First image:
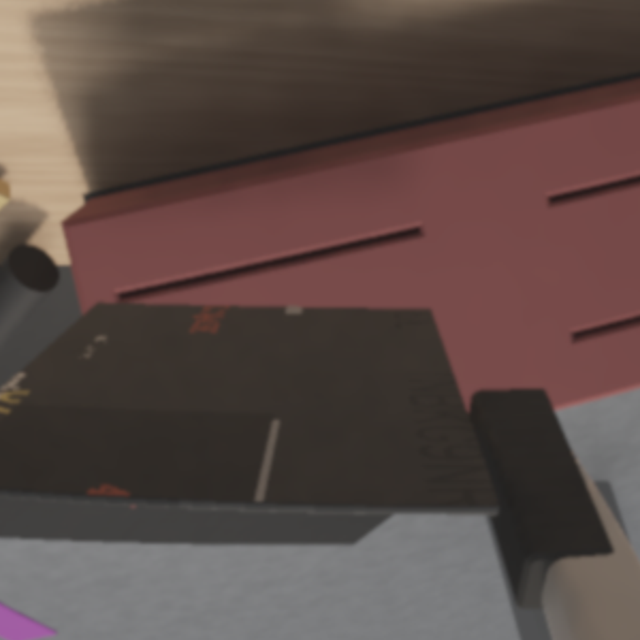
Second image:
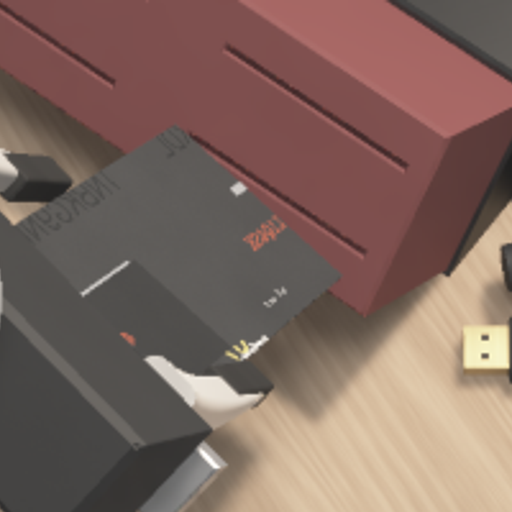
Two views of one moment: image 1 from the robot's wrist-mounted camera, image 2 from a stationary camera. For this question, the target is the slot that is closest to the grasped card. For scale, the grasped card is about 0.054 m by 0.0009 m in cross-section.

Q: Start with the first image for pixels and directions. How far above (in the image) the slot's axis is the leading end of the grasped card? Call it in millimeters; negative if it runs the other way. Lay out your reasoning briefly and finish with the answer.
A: Tip at [262, 308], slot at [269, 263]
Gap along the axis ≈ 16.4 mm
Pushed straight in, it lands at [258, 291]
Its miss has a component of 27.9 px toward the bottom of the picture
Scale that way ≈ 5.66 px/mm
Offset = 27.9 / 5.66 = 4.9 mm
So: -4.9
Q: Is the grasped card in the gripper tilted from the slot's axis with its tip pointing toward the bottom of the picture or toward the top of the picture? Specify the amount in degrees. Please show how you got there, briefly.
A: Tip at [262, 308]
50 mm back along its center line: [230, 393]
If it were straight, that would be at [278, 384]
The difference has a component of 9.3 px toward the bottom of the picture
At about 8.22 px/mm, that's 9.3 / 8.22 = 1.1 mm
Its back end leans asin(1.1 / 50) = 1° that way, so its tip points toward the top of the picture
So: up, 1°
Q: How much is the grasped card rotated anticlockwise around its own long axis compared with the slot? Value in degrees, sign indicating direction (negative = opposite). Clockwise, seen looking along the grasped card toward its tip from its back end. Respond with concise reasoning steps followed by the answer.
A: Across its tip, its midline runs from [105, 304] to [422, 310]
Matched to the slot, that would run from [110, 338] to [419, 276]
So it's rolled about 13° clockwise
So: -13
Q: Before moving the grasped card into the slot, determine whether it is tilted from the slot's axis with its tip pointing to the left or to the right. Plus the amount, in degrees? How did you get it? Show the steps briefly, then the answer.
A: Tip at [262, 308]
50 mm back along its center line: [230, 393]
If it were straight, that would be at [278, 384]
The difference has a component of 48.1 px to the left
At about 8.52 px/mm, that's 48.1 / 8.52 = 5.6 mm
Its back end leans asin(5.6 / 50) = 6° that way, so its tip points to the right
So: right, 6°
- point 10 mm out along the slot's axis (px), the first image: [272, 272]
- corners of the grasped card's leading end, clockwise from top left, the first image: [105, 302], [422, 308], [422, 313], [105, 307]
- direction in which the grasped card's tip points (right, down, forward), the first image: [0.11, -0.11, 0.99]
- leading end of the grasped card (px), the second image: [258, 200]
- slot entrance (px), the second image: [275, 194]
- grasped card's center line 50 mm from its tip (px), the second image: [170, 265]
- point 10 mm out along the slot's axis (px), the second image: [255, 203]
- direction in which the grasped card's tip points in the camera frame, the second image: [0.33, -0.43, 0.84]
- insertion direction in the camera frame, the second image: [0.42, -0.36, 0.83]
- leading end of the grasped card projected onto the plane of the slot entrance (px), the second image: [291, 185]
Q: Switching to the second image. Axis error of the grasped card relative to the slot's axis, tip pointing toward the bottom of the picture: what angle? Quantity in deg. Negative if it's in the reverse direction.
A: -5
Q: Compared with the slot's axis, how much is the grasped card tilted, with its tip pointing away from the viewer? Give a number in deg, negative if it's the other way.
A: +4
